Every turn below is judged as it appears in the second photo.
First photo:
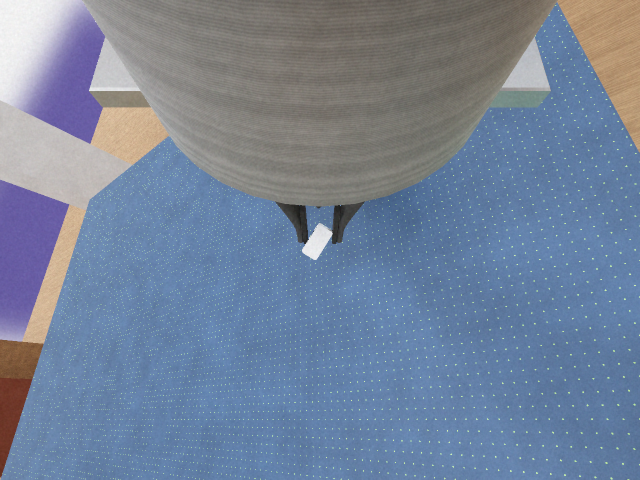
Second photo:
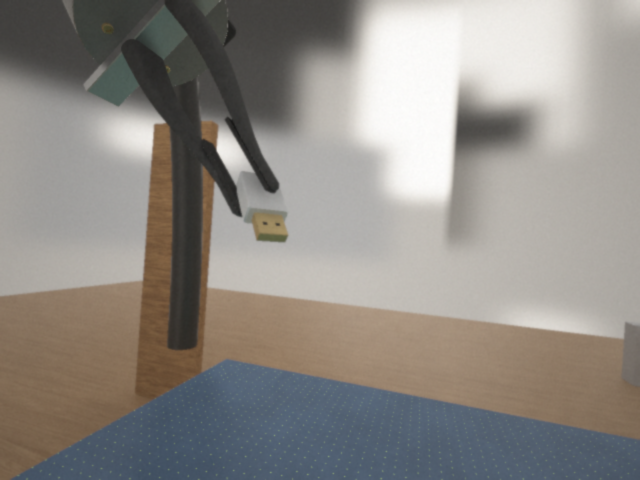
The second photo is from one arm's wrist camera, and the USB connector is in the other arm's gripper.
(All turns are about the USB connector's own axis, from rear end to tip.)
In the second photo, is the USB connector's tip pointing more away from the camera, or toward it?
Toward
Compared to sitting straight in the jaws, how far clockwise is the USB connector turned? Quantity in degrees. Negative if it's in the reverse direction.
-32.0
